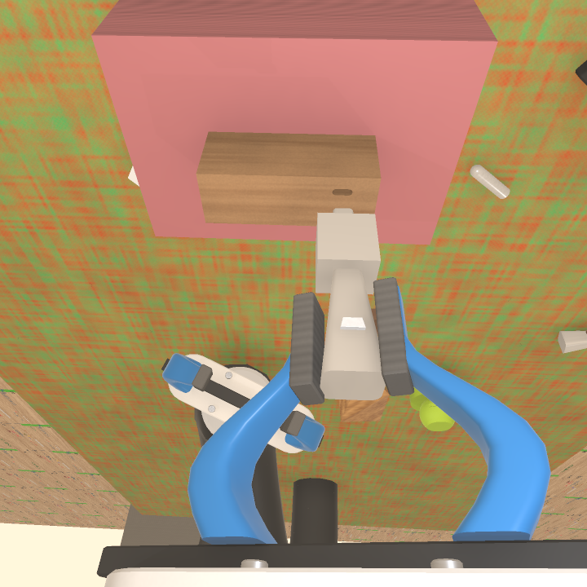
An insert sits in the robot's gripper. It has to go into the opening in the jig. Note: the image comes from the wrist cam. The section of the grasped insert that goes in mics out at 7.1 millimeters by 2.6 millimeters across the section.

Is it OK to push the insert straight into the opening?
Yes. It's lined up and straight, so guide it straight in.

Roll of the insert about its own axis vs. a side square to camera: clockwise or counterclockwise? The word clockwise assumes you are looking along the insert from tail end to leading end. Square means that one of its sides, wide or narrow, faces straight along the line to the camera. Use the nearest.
clockwise

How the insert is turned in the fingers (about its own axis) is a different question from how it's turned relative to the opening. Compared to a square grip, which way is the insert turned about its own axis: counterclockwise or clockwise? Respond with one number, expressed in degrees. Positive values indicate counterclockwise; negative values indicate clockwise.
-19

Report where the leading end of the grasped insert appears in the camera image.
[342, 210]

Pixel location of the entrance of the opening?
[342, 192]

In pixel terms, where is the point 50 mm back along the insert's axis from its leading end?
[349, 328]

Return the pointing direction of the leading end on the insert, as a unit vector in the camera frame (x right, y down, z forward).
[0.04, -0.78, 0.63]

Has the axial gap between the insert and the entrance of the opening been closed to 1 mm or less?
no

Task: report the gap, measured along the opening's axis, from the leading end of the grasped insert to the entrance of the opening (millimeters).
10.4 mm

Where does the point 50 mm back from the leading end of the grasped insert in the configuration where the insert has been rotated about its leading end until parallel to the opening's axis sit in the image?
[348, 327]

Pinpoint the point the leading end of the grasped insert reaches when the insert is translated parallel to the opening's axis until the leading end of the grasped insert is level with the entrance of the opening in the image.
[342, 192]
